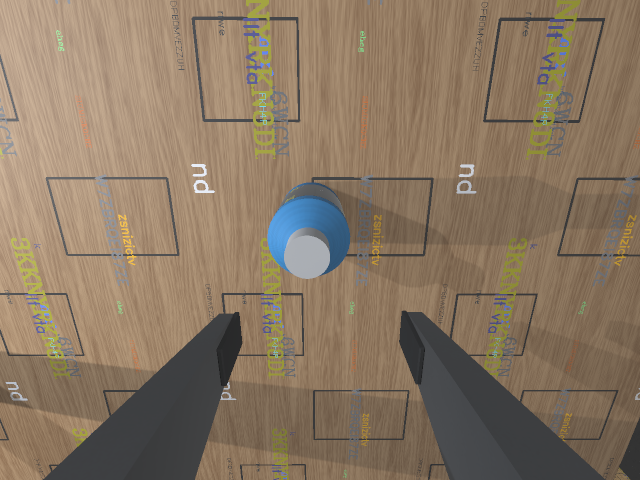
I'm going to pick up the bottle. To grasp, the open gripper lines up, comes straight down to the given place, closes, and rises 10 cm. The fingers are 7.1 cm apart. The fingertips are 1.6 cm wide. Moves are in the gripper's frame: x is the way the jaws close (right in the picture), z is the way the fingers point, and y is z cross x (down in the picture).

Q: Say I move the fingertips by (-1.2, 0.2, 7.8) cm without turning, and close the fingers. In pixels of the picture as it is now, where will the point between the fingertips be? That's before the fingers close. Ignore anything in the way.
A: (302, 264)

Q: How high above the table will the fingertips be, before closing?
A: 9.6 cm

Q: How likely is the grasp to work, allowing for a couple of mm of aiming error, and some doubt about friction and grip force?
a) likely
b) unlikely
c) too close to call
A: c

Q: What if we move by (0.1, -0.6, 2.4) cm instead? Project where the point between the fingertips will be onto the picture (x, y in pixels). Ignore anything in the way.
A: (322, 289)

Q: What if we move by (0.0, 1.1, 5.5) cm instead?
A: (320, 291)
